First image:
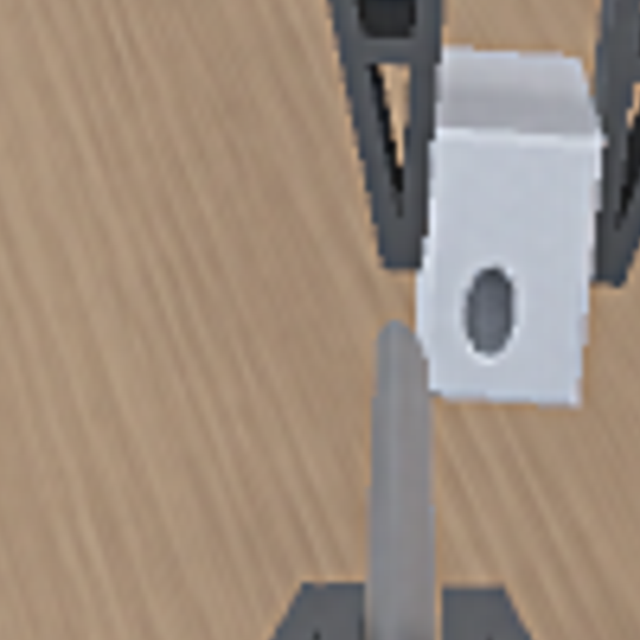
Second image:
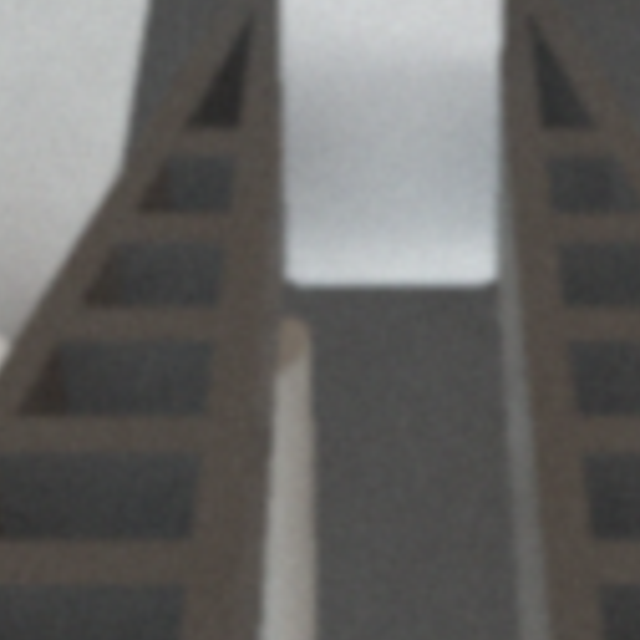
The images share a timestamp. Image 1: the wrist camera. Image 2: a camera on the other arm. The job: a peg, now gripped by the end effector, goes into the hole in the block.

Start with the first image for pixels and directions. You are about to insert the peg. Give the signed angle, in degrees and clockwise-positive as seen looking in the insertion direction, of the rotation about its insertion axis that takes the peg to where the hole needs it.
+15.5°
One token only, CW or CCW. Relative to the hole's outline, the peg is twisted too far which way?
CCW
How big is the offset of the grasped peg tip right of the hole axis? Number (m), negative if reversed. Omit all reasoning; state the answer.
-0.010
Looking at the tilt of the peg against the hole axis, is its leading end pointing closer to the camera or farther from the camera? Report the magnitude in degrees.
Closer, 0.3°
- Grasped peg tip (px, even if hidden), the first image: [402, 365]
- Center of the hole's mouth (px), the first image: [490, 314]
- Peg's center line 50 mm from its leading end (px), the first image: [401, 548]
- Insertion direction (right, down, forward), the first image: [0.01, -0.26, 0.97]
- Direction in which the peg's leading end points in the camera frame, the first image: [0.01, -0.27, 0.96]
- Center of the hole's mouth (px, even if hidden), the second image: [375, 163]
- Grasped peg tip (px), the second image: [279, 345]
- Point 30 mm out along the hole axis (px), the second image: [376, 401]
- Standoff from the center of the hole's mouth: 0.022 m
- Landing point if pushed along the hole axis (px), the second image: [275, 166]
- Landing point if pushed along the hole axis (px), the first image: [402, 303]
